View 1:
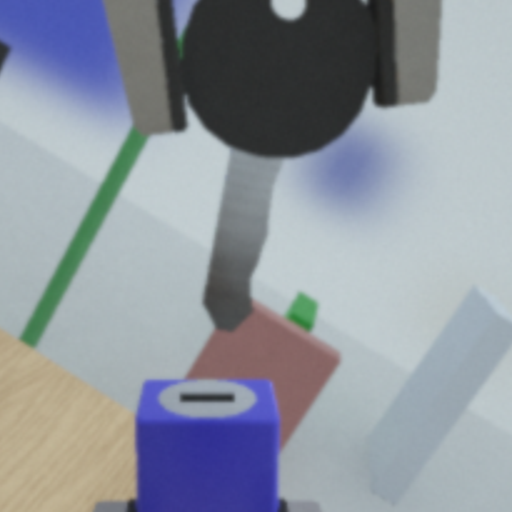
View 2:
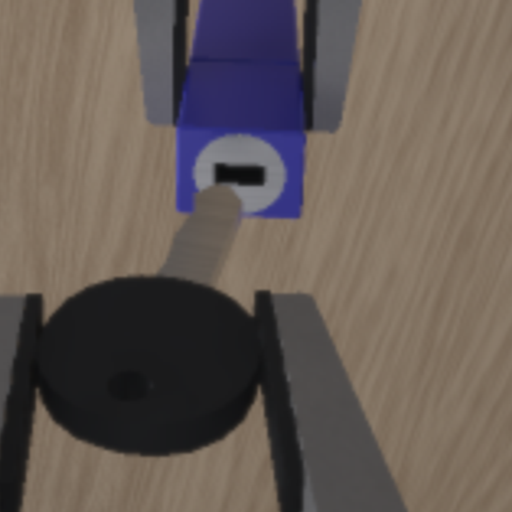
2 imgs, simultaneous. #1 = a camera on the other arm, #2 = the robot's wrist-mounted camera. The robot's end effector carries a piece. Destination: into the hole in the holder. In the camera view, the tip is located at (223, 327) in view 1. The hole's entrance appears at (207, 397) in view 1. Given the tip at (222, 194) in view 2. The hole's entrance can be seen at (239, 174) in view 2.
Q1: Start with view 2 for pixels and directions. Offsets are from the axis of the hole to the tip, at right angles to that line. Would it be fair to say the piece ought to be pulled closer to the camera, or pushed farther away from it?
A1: pushed
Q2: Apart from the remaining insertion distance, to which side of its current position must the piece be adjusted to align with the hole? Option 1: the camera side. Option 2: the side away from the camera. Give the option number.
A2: 2
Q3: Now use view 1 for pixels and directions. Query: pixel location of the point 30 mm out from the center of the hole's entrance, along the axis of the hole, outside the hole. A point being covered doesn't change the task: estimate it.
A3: (207, 162)
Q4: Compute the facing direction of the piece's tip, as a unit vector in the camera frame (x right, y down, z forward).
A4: [-0.18, 0.96, 0.23]
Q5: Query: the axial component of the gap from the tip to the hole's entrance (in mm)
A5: 10.4 mm
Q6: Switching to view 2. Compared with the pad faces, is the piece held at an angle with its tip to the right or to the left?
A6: right
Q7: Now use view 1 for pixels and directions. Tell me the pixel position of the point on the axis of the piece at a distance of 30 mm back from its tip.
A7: (273, 76)
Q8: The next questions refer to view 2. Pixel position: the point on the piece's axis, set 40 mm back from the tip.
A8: (123, 416)
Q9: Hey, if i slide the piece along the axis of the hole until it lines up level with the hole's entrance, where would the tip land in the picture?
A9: (225, 154)
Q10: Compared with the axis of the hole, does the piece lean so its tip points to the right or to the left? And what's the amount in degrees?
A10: right, 10 degrees
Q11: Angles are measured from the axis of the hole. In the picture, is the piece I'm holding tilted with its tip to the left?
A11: No
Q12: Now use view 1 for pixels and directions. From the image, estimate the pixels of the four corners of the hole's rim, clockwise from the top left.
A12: (180, 393), (234, 393), (235, 402), (179, 402)
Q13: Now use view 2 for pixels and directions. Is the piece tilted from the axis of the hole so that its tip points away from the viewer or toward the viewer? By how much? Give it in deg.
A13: away, 1 degree
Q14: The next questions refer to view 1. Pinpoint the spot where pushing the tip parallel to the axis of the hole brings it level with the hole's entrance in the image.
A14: (223, 407)
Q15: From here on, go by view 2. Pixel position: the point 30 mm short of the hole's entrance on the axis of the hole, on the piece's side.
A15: (232, 315)
